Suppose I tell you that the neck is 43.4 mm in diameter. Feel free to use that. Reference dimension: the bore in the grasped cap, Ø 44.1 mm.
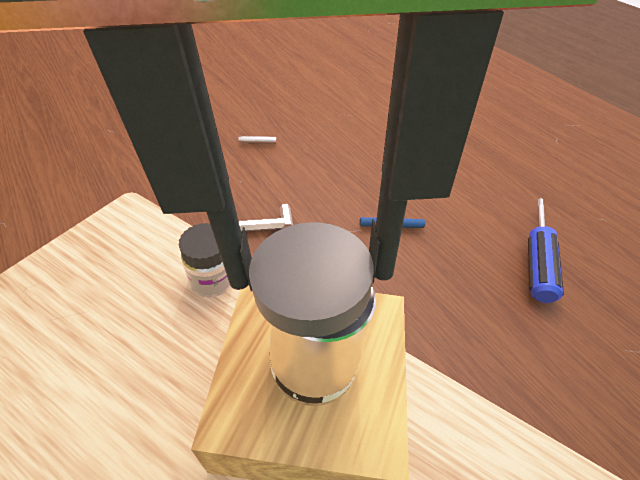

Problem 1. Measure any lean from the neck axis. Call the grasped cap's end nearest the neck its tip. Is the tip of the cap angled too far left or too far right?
Too far right
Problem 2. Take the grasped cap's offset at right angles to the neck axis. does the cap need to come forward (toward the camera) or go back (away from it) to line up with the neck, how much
back, 1 mm
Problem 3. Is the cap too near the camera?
Yes
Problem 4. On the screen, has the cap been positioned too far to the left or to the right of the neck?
It has been positioned too far to the left.
